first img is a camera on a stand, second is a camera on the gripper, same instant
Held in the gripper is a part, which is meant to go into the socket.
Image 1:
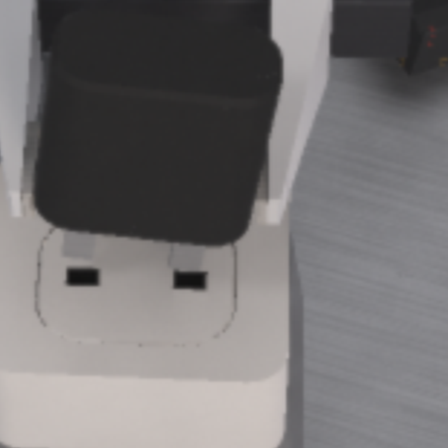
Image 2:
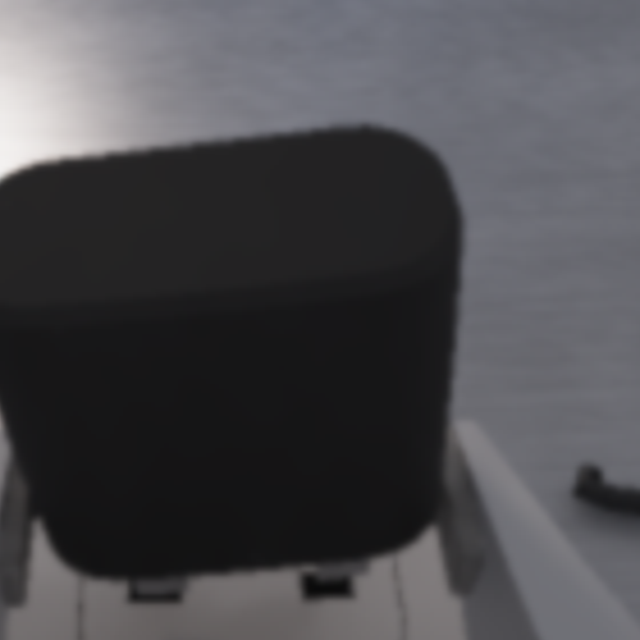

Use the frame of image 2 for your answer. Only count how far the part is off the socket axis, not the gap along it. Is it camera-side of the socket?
Yes.
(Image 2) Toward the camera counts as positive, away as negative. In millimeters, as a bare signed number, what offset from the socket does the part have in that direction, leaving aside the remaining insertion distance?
1
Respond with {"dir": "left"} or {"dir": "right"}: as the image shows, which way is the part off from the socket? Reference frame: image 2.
{"dir": "right"}
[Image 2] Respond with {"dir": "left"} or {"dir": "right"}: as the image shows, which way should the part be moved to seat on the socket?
{"dir": "left"}
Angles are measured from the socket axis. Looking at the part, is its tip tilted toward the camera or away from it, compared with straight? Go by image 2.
away
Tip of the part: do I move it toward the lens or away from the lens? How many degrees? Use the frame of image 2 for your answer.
Toward the lens, 4.0°
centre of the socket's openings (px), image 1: [136, 278]
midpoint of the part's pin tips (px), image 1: [130, 258]
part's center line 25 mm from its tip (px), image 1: [145, 179]
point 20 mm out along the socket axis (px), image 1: [134, 219]
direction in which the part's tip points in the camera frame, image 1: [-0.02, 0.67, 0.74]
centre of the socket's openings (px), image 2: [241, 588]
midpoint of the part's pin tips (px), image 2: [252, 575]
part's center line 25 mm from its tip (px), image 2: [236, 462]
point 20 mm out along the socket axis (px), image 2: [250, 497]
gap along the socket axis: 5 mm
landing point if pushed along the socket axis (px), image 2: [250, 595]
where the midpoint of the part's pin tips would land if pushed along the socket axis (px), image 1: [131, 273]
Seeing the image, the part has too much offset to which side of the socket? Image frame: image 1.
The left
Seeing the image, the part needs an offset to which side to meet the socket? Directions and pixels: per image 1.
The right
